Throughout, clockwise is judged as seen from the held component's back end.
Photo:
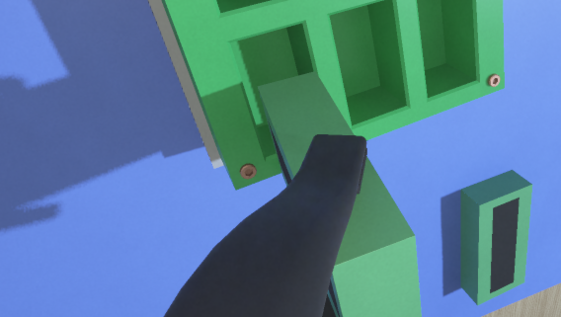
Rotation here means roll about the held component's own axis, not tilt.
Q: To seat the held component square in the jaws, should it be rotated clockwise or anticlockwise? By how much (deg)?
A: Clockwise, 10°

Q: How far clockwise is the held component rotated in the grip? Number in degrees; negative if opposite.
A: -10
